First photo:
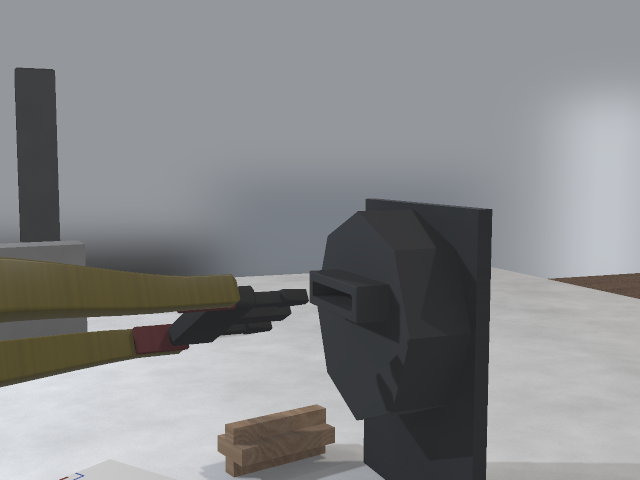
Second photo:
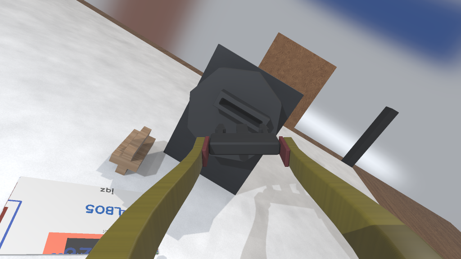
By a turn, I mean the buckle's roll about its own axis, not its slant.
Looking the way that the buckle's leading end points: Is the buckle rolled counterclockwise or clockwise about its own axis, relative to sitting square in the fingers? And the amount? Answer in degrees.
0°
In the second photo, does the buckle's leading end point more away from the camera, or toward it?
away
